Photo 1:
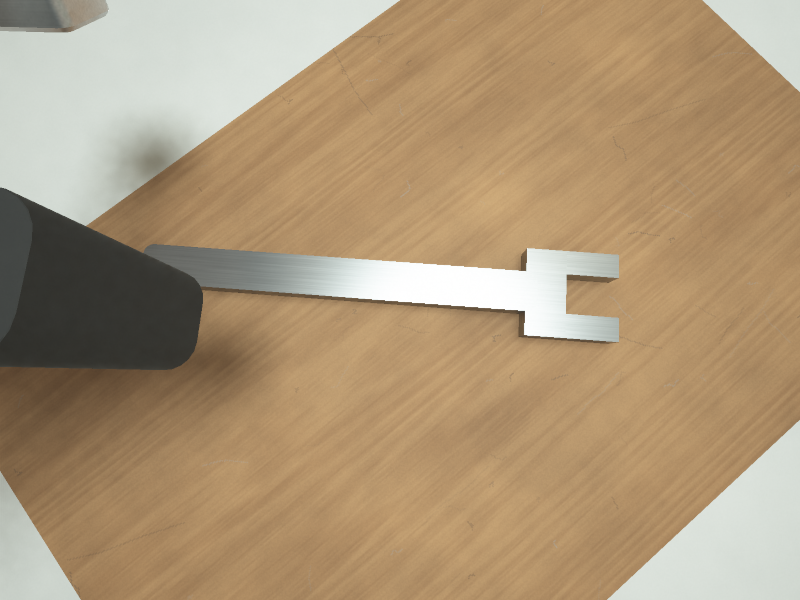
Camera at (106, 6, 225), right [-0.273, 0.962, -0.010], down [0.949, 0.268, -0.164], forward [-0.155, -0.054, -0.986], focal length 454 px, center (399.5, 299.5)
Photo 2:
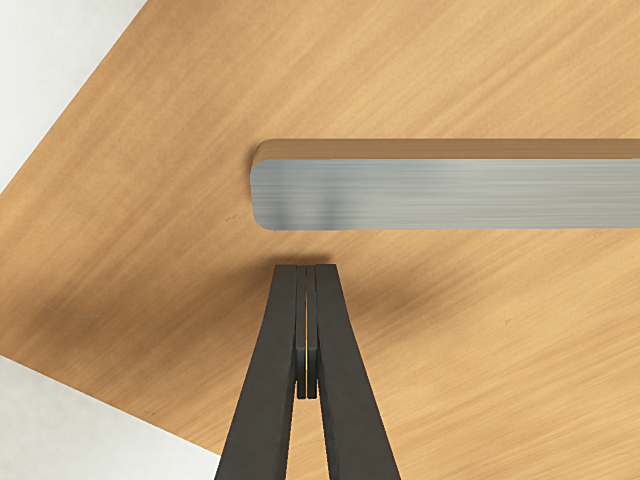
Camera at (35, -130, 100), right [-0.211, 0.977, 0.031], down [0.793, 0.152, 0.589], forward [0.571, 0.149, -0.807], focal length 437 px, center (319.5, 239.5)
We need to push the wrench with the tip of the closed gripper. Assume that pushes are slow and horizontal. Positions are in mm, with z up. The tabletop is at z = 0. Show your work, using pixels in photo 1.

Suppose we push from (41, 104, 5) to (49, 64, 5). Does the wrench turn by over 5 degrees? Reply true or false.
Center of mass: (399, 283)
Path: (632, 301) to (549, 295)
The line of the push goes through the center of mass.
That leaves almost no lever to turn it.
Answer: false
